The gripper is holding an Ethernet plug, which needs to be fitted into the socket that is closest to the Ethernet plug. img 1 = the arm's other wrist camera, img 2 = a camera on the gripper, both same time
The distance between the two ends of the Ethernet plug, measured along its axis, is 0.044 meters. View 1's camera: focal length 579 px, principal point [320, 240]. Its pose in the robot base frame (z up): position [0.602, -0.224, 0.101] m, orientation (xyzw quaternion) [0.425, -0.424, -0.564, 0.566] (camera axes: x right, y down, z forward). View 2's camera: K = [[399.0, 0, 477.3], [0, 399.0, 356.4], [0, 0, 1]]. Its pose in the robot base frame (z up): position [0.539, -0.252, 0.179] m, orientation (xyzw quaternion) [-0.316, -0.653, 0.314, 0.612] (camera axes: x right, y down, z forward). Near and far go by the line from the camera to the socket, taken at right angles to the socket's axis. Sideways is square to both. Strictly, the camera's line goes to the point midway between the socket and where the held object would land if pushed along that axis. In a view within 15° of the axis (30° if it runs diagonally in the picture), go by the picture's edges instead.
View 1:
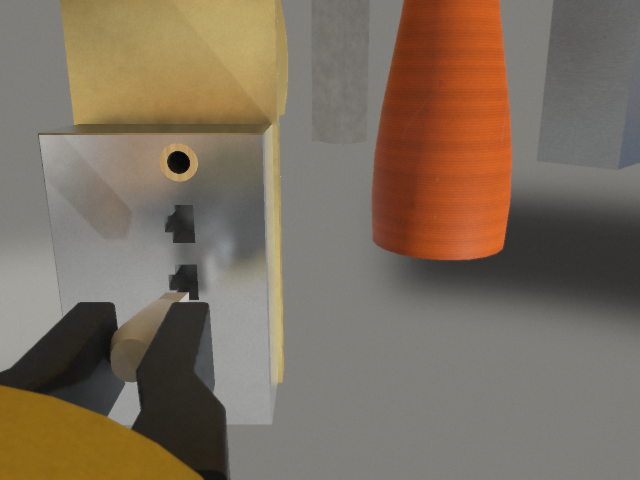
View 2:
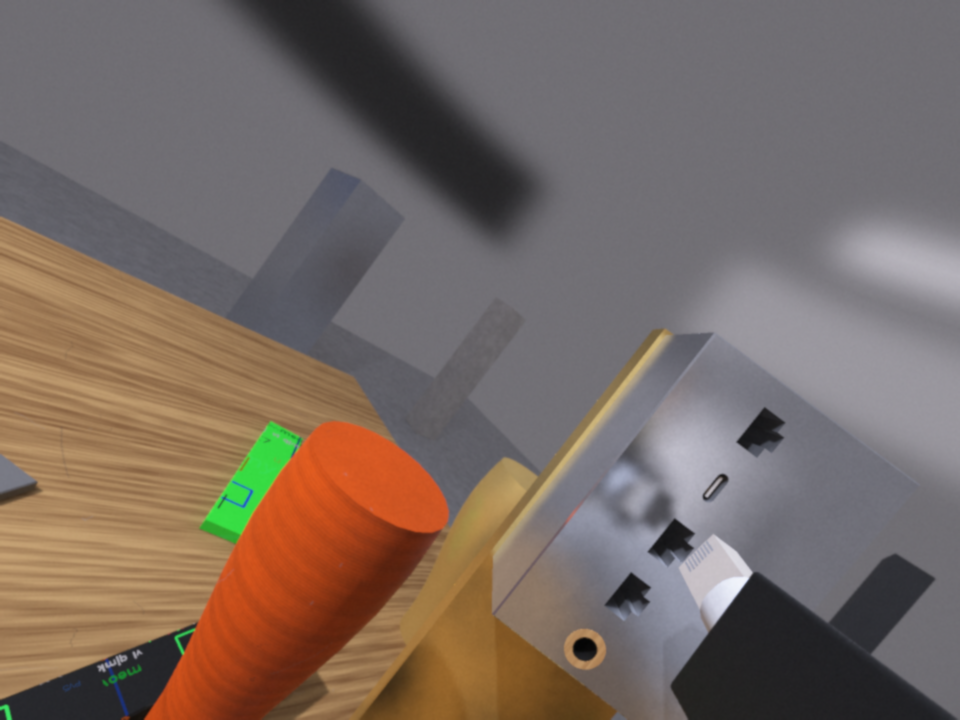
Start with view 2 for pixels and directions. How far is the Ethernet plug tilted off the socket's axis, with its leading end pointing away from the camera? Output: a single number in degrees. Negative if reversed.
-1
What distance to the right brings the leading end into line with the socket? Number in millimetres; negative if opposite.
-3.8
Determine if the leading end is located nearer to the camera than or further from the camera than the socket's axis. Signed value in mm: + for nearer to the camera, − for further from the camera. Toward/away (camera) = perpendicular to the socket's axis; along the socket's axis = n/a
1.0
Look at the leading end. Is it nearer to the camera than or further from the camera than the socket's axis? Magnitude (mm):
nearer, 1.0 mm
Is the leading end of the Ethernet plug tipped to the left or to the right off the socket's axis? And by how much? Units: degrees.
right, 9°
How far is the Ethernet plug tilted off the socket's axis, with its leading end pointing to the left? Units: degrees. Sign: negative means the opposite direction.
-9
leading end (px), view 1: [178, 311]
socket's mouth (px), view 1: [186, 282]
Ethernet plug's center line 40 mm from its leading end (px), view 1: [137, 354]
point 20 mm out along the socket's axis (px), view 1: [171, 307]
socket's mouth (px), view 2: [671, 542]
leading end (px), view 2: [706, 559]
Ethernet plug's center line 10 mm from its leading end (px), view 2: [726, 589]
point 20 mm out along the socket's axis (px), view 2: [710, 587]
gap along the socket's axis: 14.1 mm
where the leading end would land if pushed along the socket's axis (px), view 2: [679, 531]
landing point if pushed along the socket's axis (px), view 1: [188, 293]
